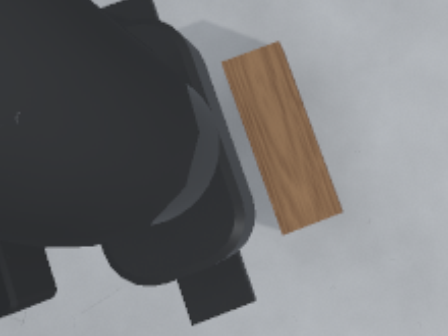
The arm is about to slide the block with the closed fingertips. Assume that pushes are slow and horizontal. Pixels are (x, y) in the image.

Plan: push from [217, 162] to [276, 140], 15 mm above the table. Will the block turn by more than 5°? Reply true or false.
false

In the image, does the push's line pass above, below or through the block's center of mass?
Through it

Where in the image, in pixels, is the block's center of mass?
[283, 137]
